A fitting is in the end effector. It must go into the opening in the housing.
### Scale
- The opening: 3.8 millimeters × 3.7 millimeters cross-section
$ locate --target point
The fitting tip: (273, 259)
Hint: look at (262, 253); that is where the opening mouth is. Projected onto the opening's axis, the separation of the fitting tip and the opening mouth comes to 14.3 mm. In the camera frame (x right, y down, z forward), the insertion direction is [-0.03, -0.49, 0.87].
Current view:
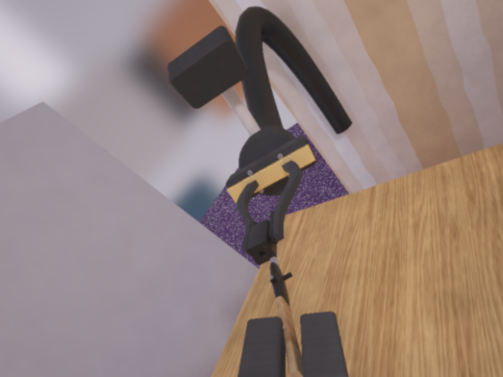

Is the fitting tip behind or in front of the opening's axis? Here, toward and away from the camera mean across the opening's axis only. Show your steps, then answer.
Tip at (273, 259), opening at (262, 253)
Gap along the axis ≈ 14.3 mm
Pushed straight in, it lands at (274, 241)
Its miss has a component of 12.8 px toward the viewer
Scale that way ≈ 1.68 px/mm
Offset = 12.8 / 1.68 = 7.6 mm
=> In front
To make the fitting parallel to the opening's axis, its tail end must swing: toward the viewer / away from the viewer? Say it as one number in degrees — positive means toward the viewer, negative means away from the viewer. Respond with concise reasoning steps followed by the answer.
Tip at (273, 259)
30 mm back along its center line: (285, 311)
If it were straight, that would be at (271, 317)
The difference has a component of 5.9 px toward the viewer
At about 2.17 px/mm, that's 5.9 / 2.17 = 2.7 mm
Its tail end leans asin(2.7 / 30) = 5° that way, so its tip points away from the viewer
=> -5
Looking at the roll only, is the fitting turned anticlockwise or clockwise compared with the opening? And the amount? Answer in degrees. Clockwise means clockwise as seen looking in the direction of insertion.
Hard to tell from this view: probably between 11° clockwise and 31° anticlockwise. A closer look or another angle would help.
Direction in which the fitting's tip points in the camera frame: [-0.17, -0.41, 0.89]
